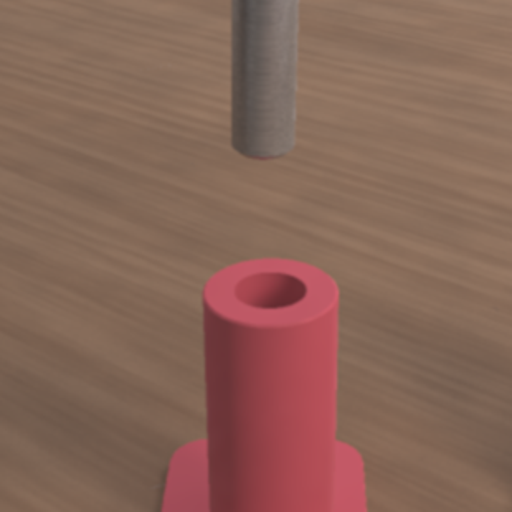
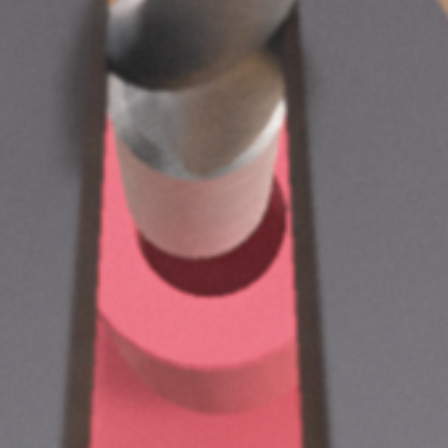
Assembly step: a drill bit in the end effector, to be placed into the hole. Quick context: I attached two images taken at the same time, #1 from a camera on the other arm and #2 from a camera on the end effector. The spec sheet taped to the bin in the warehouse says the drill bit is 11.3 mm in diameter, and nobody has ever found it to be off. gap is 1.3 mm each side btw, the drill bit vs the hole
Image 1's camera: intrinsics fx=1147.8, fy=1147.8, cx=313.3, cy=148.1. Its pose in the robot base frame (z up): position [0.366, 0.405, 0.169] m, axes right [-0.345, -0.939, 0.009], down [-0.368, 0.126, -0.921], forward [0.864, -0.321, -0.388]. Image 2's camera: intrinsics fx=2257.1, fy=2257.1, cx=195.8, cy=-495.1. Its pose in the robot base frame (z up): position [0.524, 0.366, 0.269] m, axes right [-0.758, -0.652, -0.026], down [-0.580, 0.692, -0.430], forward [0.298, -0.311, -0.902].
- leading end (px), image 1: (262, 149)
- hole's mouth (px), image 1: (270, 289)
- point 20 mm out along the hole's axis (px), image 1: (269, 193)
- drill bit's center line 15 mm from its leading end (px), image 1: (263, 69)
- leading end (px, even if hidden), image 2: (196, 183)
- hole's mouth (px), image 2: (210, 216)
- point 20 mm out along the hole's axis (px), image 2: (205, 180)
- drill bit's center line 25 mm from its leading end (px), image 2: (196, 123)
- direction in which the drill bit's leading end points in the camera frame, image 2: [0.00, 0.43, 0.90]
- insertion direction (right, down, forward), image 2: [0.03, 0.43, 0.90]
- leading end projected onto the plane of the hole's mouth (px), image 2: (204, 235)
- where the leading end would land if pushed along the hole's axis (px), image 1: (263, 293)

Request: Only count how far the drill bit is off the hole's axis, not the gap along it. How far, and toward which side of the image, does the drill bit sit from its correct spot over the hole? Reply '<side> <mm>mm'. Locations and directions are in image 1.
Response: left 1mm

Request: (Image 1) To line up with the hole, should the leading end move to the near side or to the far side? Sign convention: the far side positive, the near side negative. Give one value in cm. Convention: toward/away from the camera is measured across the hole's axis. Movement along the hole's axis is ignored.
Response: 0.1

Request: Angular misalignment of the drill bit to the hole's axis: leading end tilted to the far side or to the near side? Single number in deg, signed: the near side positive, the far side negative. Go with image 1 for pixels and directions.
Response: -1

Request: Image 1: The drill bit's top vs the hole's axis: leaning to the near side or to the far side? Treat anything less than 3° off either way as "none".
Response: none

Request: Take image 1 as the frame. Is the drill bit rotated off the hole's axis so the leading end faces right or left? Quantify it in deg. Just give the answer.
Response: 1° left

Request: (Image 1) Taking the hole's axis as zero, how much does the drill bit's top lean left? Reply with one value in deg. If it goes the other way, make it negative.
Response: -1

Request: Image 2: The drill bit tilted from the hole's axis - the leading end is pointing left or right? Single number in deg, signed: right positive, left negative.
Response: -1
